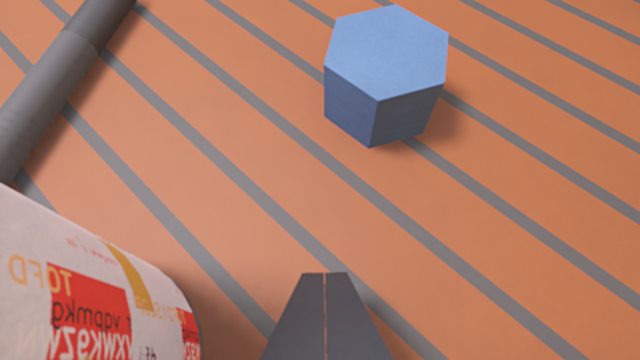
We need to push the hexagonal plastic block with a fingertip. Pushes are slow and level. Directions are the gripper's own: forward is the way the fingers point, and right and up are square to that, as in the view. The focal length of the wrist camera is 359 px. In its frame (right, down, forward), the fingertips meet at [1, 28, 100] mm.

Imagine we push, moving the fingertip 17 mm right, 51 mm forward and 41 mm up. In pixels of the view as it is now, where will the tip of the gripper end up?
[367, 93]

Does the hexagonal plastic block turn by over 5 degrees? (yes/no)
no
